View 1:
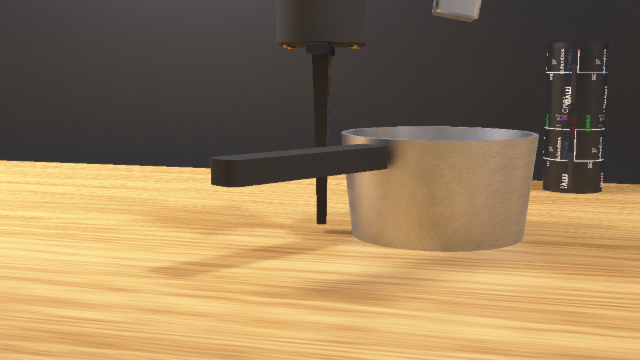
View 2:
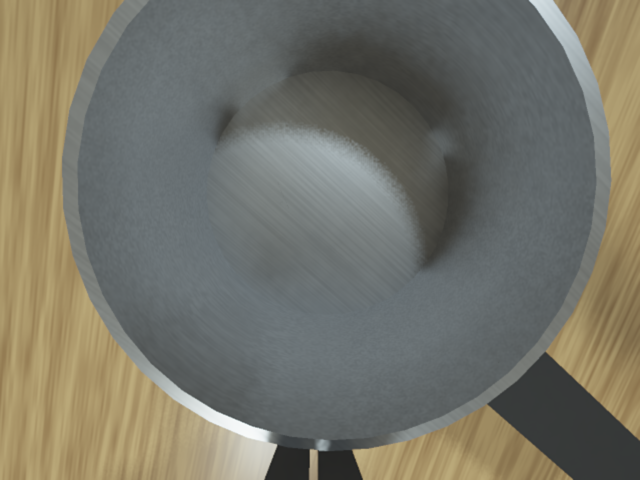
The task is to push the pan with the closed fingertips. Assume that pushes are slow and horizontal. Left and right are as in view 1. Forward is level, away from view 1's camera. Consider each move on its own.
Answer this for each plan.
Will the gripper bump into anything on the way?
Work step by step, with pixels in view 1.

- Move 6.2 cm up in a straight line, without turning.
Path of the gripper's tip: [321, 223] to [321, 133]
Height above the table: 0.5 cm to 6.7 cm
Nothing is in the way.
Answer: No.

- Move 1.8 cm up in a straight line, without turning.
Path of the gripper's tip: [321, 223] to [321, 197]
Height above the table: 0.5 cm to 2.3 cm
Nothing is in the way.
Answer: No.
